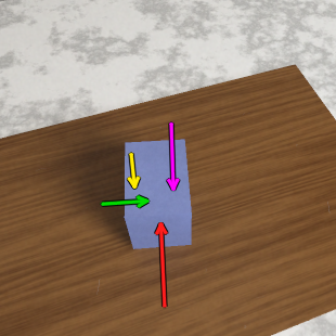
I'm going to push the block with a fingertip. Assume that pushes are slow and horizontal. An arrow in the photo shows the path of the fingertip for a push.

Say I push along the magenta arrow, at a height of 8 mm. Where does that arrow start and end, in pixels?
From (171, 123) to (173, 188)

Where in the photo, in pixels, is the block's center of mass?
(158, 194)

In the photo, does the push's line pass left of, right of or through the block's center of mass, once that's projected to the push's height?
Right of it

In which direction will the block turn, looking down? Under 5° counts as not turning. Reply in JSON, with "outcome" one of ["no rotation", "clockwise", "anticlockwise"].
{"outcome": "clockwise"}
